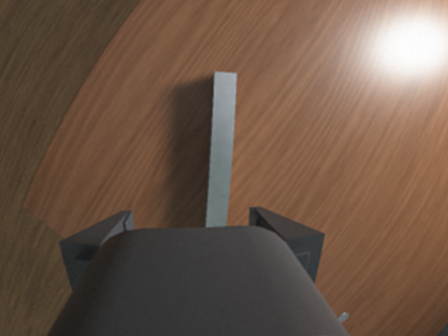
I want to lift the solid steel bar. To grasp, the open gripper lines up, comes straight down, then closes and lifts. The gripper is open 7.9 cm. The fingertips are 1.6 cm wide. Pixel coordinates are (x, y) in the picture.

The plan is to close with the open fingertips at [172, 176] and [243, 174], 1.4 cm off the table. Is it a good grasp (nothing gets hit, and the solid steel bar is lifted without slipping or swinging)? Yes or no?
Yes
